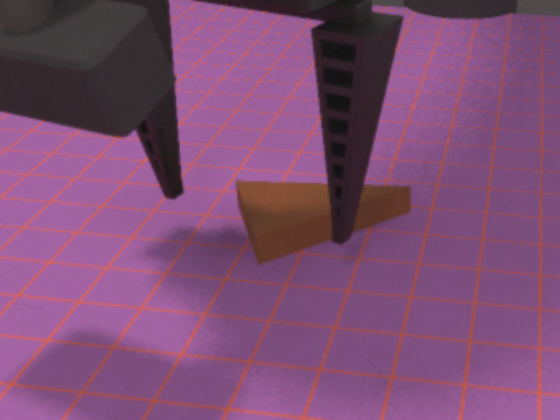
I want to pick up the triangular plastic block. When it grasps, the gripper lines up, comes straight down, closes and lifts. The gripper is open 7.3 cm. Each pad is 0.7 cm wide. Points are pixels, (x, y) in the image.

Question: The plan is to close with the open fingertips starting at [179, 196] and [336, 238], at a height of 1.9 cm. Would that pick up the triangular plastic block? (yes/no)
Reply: no
